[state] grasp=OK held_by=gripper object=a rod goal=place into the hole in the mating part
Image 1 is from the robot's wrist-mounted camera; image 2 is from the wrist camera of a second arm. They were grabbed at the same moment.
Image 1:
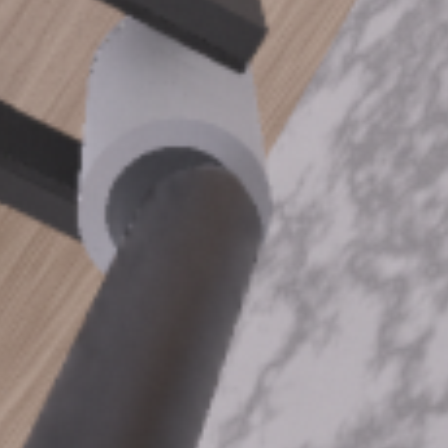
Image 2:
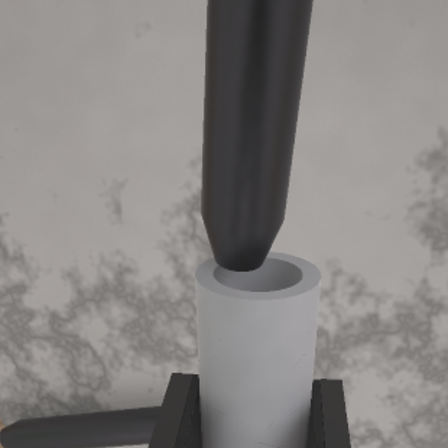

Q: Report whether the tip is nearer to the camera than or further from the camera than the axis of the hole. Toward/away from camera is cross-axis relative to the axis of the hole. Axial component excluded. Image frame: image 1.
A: nearer
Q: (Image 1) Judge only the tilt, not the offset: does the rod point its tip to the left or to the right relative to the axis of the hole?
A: right
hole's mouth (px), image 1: (174, 213)
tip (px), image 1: (209, 202)
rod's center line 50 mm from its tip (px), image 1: (118, 431)
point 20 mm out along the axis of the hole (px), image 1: (177, 293)
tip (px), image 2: (239, 258)
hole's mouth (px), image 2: (258, 273)
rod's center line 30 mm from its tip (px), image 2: (255, 53)
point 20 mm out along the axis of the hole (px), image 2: (260, 141)
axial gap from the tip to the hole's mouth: 1.6 mm
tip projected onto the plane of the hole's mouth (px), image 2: (239, 267)
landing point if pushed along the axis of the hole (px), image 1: (208, 197)
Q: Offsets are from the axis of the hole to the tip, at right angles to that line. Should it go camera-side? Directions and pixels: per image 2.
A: Yes.
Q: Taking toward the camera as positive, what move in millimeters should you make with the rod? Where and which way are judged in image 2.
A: 2.5 mm
